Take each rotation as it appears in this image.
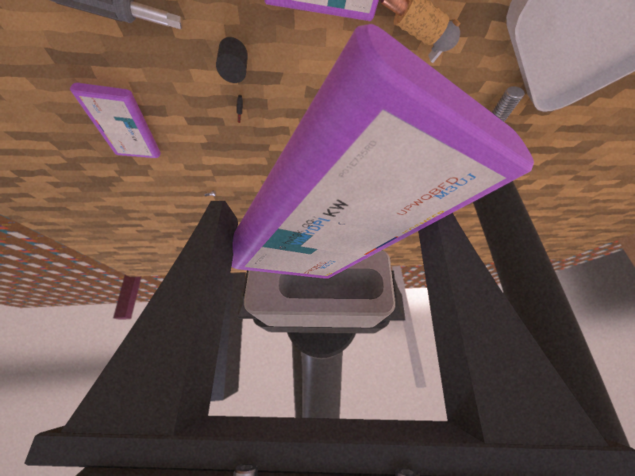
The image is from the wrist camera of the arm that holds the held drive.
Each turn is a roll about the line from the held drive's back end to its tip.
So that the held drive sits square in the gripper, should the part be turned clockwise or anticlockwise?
Clockwise
